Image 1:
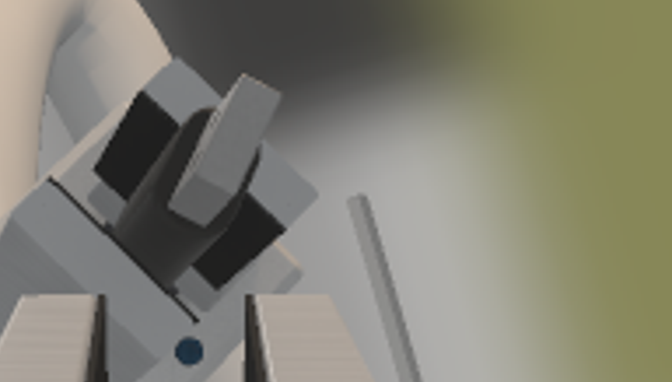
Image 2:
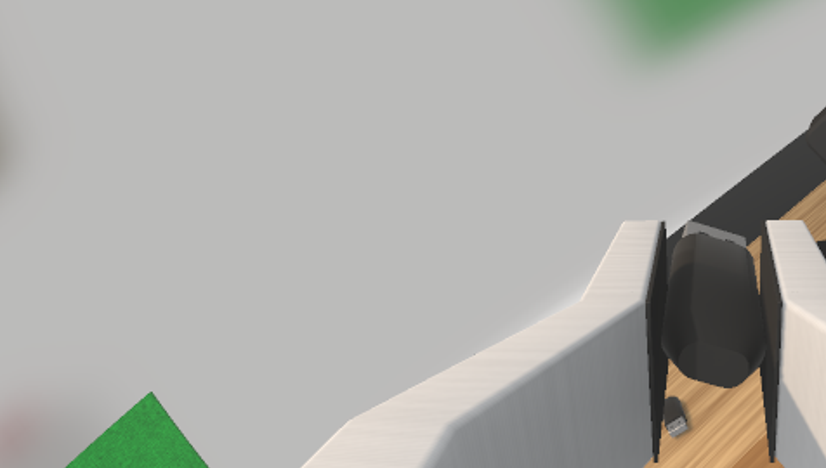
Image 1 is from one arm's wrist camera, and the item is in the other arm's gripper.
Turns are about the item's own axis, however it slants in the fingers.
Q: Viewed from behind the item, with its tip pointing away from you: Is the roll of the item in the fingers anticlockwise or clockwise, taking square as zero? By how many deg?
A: Clockwise, 18°
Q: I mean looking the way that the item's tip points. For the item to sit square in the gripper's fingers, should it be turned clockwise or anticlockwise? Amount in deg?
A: Anticlockwise, 18°
